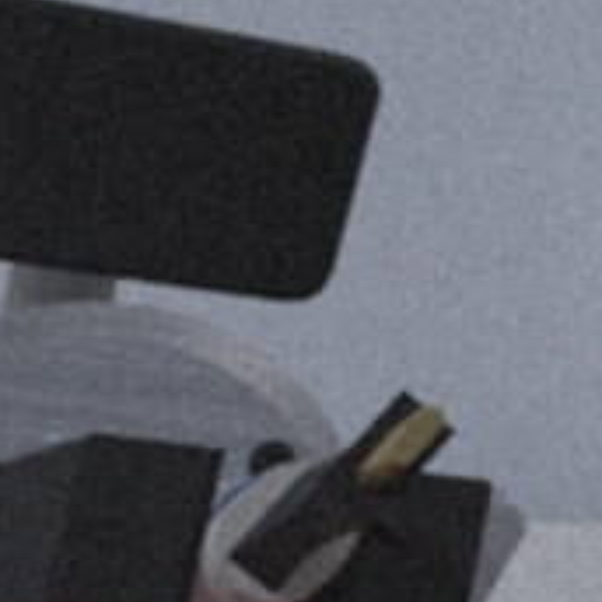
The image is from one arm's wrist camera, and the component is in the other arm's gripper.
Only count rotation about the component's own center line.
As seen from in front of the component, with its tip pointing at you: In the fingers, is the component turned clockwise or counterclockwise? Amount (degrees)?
Clockwise, 32°
